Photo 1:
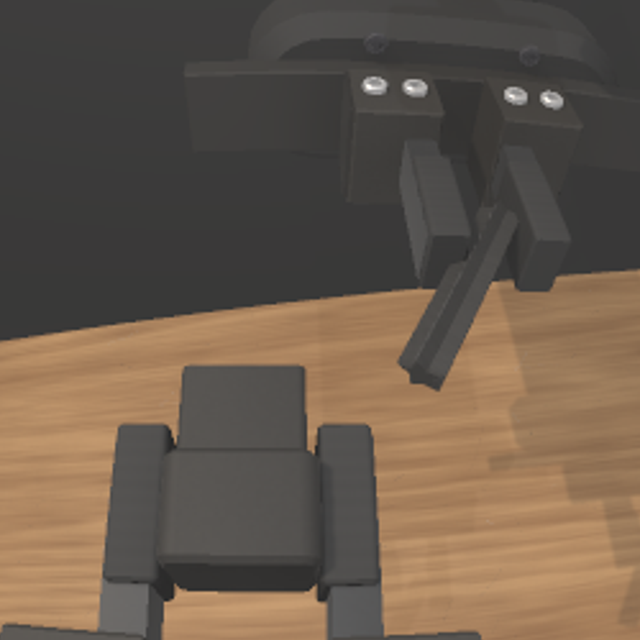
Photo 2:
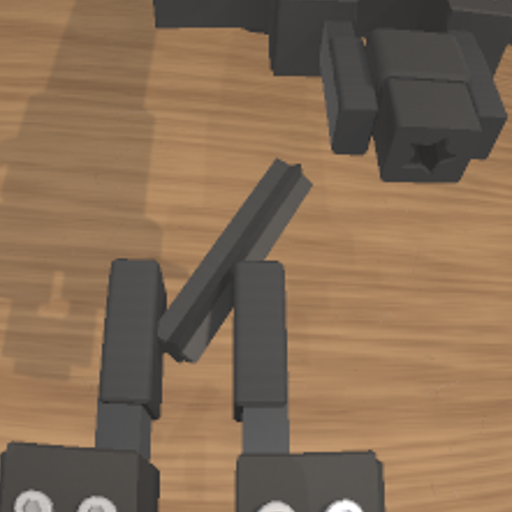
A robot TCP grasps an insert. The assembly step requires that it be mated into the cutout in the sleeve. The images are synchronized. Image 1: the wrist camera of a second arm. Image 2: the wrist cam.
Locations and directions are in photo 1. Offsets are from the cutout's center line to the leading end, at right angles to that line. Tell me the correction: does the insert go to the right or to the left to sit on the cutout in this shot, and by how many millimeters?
To the left, 25.6 millimeters
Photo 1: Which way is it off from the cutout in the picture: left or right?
Right
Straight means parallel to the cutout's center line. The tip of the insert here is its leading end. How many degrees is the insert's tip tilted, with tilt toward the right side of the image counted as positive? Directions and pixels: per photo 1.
-30°
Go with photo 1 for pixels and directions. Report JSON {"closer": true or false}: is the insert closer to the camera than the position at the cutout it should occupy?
{"closer": false}
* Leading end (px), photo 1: (420, 376)
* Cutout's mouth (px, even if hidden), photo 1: (246, 393)
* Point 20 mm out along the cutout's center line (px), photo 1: (249, 283)
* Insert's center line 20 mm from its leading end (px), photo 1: (467, 285)
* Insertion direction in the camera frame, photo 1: [0.00, 0.87, -0.49]
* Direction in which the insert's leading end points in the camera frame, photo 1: [-0.50, 0.76, -0.41]
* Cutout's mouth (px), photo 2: (430, 157)
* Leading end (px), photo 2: (293, 173)
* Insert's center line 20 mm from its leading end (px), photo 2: (236, 256)
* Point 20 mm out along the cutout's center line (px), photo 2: (451, 248)
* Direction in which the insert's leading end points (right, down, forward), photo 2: [0.50, -0.72, 0.49]
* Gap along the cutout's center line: 3.7 mm
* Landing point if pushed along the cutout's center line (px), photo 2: (292, 157)
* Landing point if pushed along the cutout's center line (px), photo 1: (423, 397)
